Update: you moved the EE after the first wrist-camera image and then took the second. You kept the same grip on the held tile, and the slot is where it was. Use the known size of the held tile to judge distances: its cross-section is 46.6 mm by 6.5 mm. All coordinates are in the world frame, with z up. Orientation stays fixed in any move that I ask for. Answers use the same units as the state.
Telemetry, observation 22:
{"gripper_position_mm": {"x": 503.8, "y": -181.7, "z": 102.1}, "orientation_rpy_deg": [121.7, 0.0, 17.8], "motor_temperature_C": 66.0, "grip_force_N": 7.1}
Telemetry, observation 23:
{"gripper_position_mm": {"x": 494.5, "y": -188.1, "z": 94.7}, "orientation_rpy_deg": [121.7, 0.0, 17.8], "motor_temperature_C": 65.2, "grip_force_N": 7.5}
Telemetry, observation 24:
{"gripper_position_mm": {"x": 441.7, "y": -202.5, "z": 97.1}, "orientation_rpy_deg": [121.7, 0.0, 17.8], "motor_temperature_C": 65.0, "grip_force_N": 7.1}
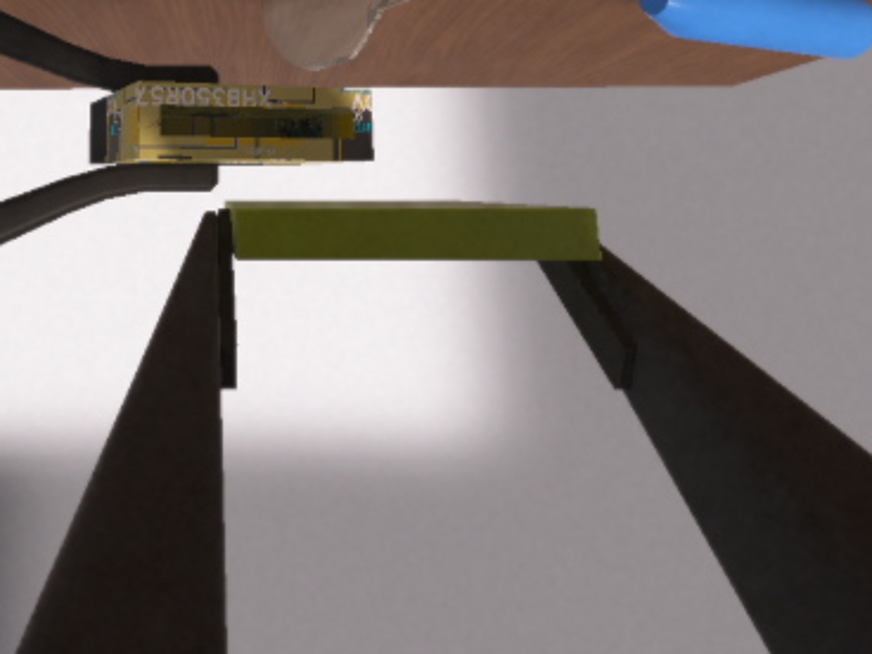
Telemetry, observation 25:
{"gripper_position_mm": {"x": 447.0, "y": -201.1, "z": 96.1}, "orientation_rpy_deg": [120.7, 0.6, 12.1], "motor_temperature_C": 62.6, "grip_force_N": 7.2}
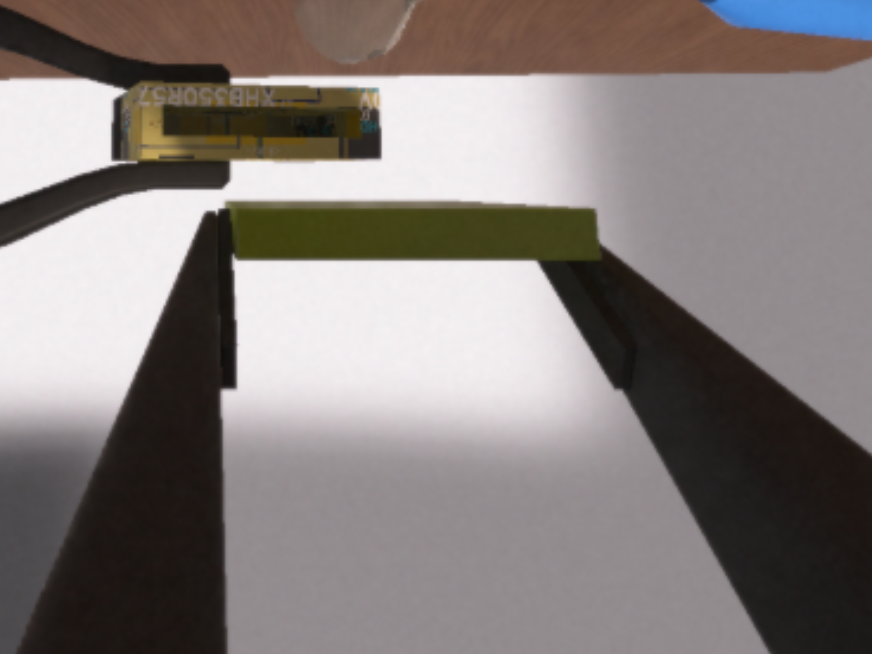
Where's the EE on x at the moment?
447.0 mm
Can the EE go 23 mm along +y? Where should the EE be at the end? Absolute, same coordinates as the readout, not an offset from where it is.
{"x": 447.0, "y": -178.1, "z": 96.1}
